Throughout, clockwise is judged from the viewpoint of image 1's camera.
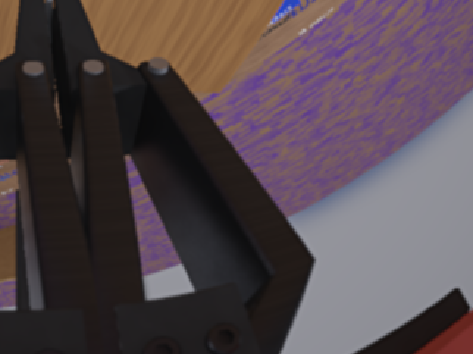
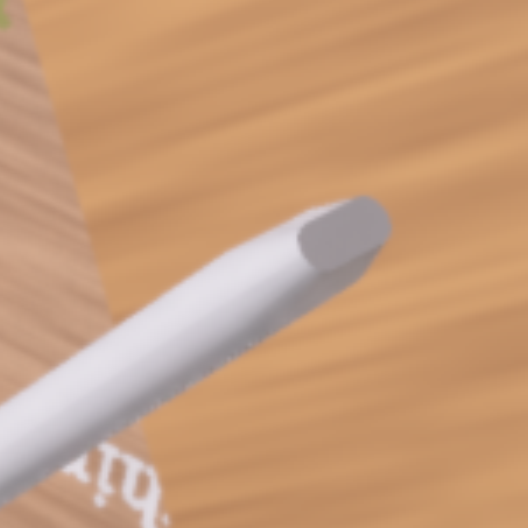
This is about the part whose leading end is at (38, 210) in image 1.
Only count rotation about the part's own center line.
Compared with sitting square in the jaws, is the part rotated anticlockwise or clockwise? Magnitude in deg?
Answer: 5.7° clockwise
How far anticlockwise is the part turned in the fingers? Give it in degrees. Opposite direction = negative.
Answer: -5.7
